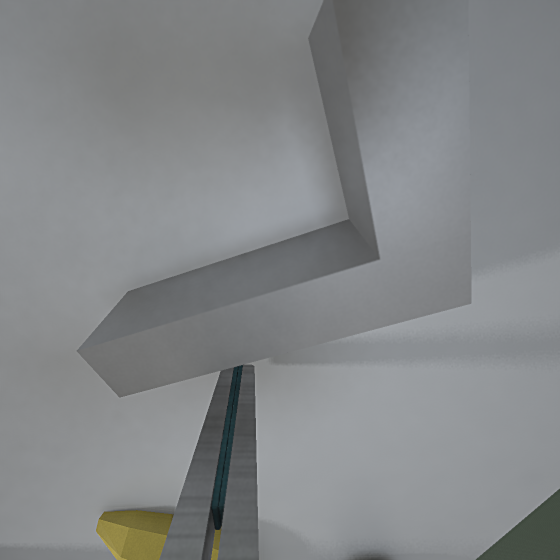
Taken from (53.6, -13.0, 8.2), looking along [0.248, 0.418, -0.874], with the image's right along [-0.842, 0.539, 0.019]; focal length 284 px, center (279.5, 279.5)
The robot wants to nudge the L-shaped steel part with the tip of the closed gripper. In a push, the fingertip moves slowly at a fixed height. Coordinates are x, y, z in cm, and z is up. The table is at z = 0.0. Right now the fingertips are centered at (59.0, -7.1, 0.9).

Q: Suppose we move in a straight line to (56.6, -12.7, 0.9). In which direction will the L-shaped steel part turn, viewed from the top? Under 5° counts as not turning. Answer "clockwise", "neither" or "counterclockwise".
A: clockwise
